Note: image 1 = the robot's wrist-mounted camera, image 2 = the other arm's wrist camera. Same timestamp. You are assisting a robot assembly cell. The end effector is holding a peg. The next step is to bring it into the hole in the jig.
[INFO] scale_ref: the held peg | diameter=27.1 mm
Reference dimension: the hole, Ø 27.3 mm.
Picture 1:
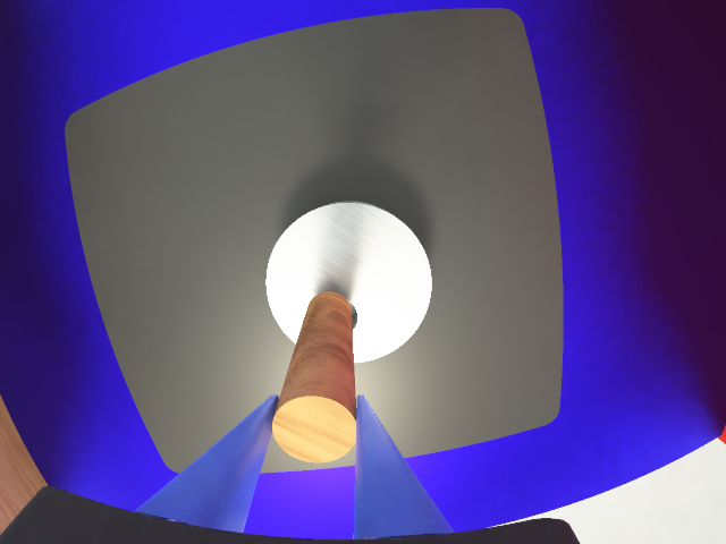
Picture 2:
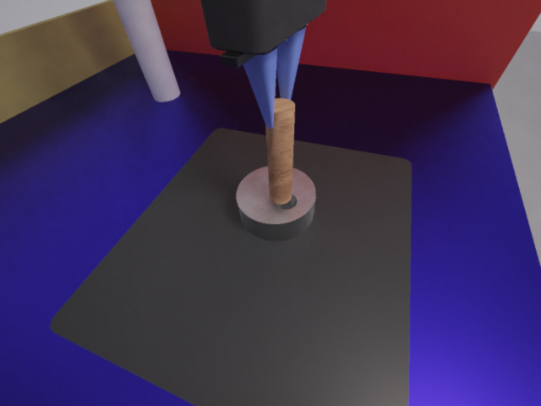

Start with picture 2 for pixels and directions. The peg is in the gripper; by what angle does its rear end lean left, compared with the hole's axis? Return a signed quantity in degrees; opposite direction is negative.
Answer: -1
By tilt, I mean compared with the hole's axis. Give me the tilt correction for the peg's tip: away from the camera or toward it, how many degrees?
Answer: Away from the camera, 2°
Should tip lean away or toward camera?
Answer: away
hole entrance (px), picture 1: [336, 317]
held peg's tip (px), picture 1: [329, 313]
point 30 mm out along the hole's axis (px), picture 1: [332, 335]
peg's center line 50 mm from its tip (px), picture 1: [324, 347]
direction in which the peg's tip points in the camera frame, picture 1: [-0.06, -0.23, 0.97]
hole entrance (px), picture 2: [286, 201]
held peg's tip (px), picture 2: [280, 196]
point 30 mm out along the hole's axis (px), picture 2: [285, 184]
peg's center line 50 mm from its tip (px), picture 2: [280, 163]
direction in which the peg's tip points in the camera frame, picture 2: [0.04, 0.67, 0.74]
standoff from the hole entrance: 9.5 mm
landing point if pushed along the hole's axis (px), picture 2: [280, 201]
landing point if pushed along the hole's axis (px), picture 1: [330, 308]
